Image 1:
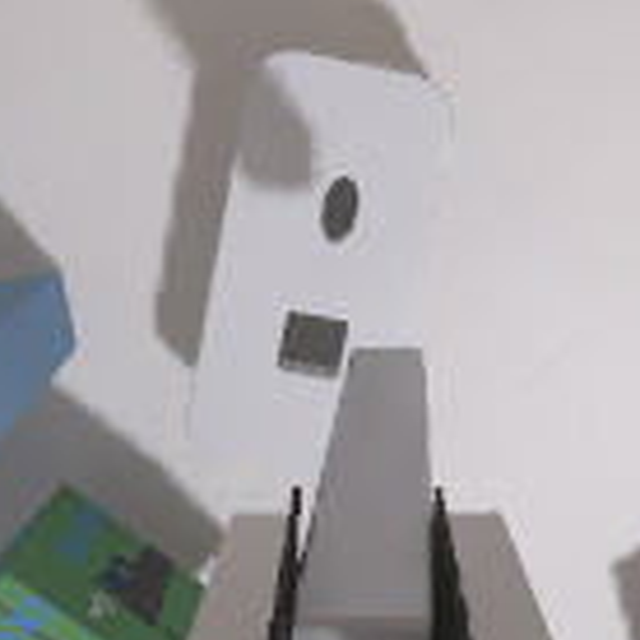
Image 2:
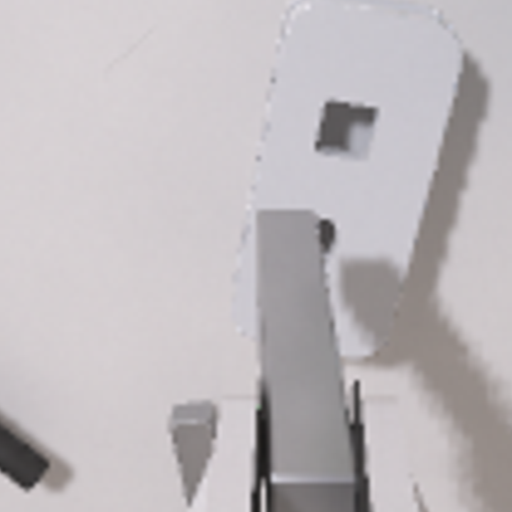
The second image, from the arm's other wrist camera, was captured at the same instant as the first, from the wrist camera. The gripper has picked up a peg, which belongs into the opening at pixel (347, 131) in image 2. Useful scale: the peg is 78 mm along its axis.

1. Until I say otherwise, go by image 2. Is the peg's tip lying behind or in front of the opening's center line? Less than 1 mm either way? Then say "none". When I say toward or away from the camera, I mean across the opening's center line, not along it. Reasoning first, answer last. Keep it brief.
Image 2: leading end at (285, 236), opening at (347, 131)
Image 1: leading end at (386, 383), opening at (312, 345)
Let g be the gap along the axis, d the offset away from image 2's camera, and s the offset to the right in image 2
s ≈ -13.4 mm
In image 2 it looks 15.8 mm out along the axis: 0.26 g + 0.96 d + 0.1 s = 15.8
In image 1 it looks 3.7 mm out along the axis: 0.31 g - 0.92 d + 0.25 s = 3.7
Solving: g = 42.0 mm, d = 6.5 mm
=> behind

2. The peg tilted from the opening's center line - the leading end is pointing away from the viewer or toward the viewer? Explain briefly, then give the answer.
Leading end at (285, 236)
50 mm back along its center line: (300, 386)
If it were straight, that would be at (285, 363)
The difference has a component of 25.6 px away from the viewer
At about 6.43 px/mm, that's 25.6 / 6.43 = 4.0 mm
Its tail end leans asin(4.0 / 50) = 5° that way, so its leading end points toward the viewer
=> toward

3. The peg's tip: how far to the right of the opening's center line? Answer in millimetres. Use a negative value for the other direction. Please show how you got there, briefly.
Leading end at (285, 236), opening at (347, 131)
Gap along the axis ≈ 41.6 mm
Pushed straight in, it lands at (285, 168)
Its miss has a component of 64.6 px to the left
Scale that way ≈ 4.82 px/mm
Offset = 64.6 / 4.82 = 13.4 mm
=> -13.4

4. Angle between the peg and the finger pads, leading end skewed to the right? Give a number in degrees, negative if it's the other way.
-3

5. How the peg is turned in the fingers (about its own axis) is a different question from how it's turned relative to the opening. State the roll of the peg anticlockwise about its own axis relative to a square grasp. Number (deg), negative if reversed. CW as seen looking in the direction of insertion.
0
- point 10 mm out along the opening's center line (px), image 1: (309, 363)
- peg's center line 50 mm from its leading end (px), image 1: (374, 526)
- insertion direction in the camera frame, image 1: [-0.09, -0.19, 0.98]
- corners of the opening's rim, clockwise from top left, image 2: (325, 98), (380, 109), (367, 162), (313, 152)
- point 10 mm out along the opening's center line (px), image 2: (349, 144)
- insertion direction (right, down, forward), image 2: [0.04, -0.45, 0.89]
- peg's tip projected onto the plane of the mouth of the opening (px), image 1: (382, 304)
